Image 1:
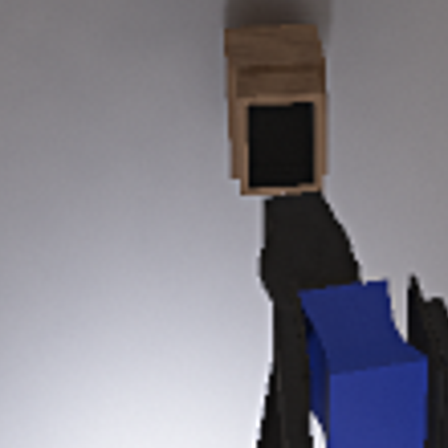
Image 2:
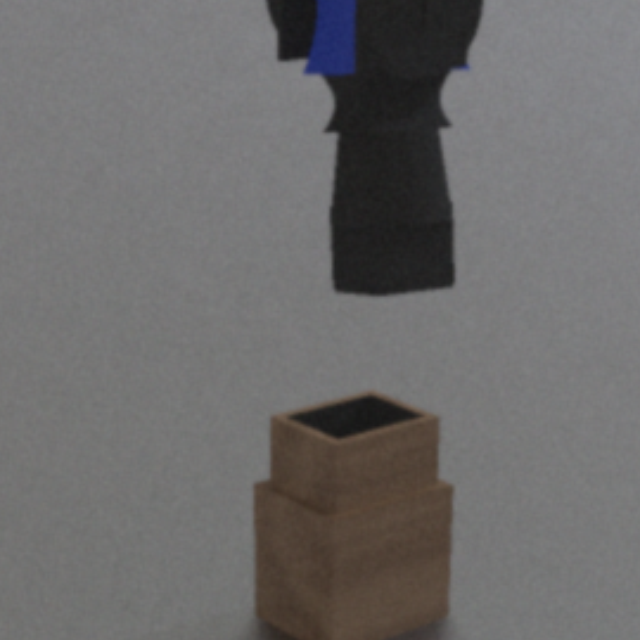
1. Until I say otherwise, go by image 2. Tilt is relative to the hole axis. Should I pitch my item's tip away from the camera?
Yes.

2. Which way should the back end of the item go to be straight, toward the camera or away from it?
Toward the camera, by 10°.

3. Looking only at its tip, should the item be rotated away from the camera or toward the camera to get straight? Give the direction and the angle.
Away from the camera, 10°

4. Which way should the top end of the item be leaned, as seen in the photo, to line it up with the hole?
Right

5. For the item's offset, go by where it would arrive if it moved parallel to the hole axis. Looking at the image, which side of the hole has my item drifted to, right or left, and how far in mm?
Right, 6.2 mm

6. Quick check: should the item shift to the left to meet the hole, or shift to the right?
It should shift to the left.

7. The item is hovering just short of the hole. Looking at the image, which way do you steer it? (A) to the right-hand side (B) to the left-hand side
B

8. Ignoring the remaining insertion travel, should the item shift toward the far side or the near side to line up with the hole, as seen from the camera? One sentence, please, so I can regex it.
It should shift toward the near side.

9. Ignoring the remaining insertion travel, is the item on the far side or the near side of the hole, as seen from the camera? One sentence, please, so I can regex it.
It is on the far side.
